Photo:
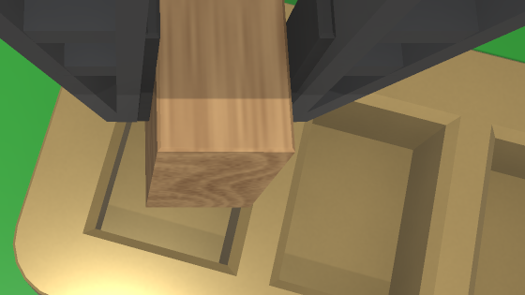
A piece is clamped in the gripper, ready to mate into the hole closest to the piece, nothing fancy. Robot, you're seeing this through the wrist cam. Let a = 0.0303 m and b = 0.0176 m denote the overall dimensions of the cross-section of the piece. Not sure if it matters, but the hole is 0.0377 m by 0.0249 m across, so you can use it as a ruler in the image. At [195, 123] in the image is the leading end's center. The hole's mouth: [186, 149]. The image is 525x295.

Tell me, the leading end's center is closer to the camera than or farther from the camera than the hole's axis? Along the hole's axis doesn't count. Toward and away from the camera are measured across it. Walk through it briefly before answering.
Leading end at [195, 123], hole at [186, 149]
Gap along the axis ≈ 9.4 mm
Pushed straight in, it lands at [189, 140]
Its miss has a component of 9.1 px farther from the camera
Scale that way ≈ 5.06 px/mm
Offset = 9.1 / 5.06 = 1.8 mm
Answer: Farther
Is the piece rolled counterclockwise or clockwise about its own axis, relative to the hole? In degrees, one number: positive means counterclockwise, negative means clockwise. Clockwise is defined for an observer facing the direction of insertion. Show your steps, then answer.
Across its leading end, its midline runs from [147, 123] to [242, 123]
Matched to the hole, that would run from [149, 111] to [241, 135]
So it's rolled about 16° counterclockwise
Answer: 16
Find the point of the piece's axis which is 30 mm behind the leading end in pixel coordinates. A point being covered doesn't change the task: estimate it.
[219, 49]
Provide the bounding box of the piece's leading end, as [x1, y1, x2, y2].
[146, 46, 246, 205]
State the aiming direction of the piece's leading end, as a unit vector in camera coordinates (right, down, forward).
[-0.01, 0.29, 0.96]
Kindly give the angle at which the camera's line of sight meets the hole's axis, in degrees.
18 degrees
